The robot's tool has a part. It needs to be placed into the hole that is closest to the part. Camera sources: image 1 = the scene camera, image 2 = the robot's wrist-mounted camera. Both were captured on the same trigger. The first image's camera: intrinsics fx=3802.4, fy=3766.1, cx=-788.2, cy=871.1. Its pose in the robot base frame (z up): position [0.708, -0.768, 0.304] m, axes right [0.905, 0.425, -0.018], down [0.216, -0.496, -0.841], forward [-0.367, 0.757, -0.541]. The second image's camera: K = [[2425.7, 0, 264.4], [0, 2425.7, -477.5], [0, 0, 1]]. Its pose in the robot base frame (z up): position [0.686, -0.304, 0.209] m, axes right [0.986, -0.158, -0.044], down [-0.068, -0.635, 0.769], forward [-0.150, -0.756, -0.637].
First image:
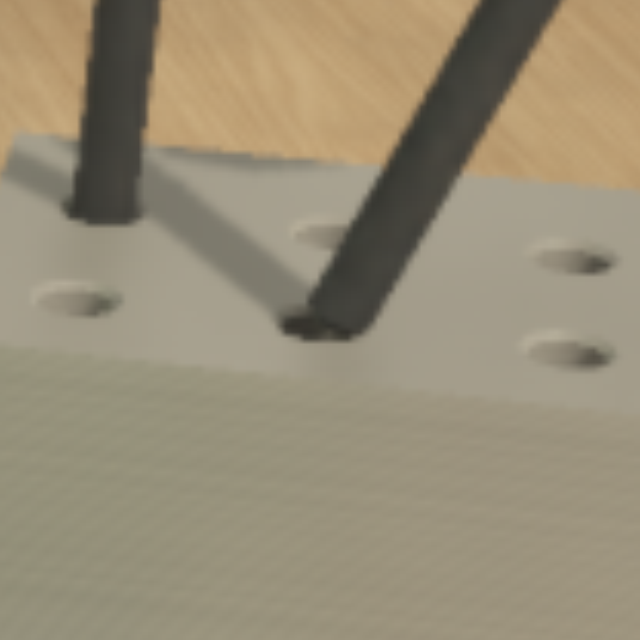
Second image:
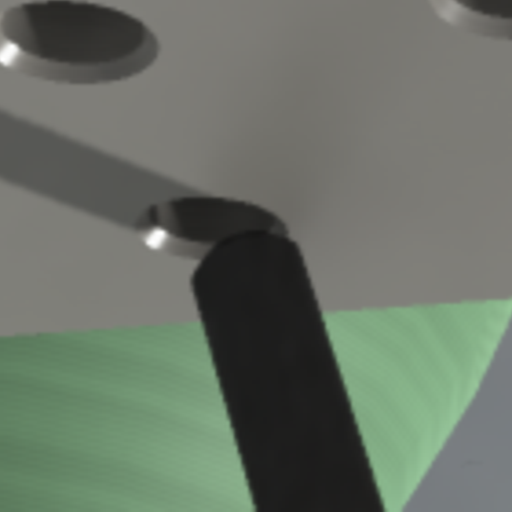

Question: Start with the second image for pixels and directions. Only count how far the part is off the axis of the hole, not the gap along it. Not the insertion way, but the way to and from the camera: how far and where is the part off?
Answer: 0.9 mm too far from the camera
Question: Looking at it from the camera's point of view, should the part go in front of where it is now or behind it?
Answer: front
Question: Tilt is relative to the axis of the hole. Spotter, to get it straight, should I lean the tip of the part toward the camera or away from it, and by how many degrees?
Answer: Toward the camera, 10°
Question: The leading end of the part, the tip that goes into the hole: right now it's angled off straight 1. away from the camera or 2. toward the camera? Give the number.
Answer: 1
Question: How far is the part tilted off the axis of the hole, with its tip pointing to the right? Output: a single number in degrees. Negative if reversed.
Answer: -18
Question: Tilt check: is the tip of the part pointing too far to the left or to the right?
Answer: left
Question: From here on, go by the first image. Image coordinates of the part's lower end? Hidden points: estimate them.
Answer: (334, 322)
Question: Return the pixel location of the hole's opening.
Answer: (318, 323)
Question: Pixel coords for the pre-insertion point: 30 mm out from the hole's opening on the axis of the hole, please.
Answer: (365, 16)
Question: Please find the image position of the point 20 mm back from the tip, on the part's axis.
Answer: (442, 135)
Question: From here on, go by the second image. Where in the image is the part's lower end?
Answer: (241, 253)
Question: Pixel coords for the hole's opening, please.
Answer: (211, 229)
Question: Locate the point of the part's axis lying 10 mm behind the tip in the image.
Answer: (291, 417)
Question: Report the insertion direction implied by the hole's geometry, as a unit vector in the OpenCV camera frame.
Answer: [0.04, -0.77, 0.64]
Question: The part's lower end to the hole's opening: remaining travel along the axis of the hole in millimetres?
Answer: 0.9 mm
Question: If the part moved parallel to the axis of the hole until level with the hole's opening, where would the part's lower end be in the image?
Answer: (242, 238)
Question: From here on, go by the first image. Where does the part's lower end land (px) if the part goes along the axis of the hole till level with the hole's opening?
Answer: (332, 331)
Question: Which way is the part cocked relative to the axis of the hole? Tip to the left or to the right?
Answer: left
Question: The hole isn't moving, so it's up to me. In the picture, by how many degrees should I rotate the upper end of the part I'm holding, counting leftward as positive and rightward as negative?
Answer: 20°
